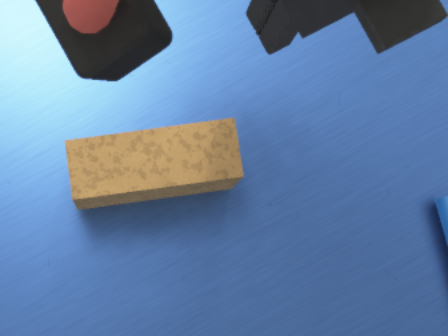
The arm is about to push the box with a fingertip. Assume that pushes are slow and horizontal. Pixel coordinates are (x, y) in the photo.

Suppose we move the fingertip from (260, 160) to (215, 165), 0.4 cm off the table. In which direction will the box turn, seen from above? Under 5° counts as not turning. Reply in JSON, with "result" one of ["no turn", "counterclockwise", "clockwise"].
{"result": "no turn"}
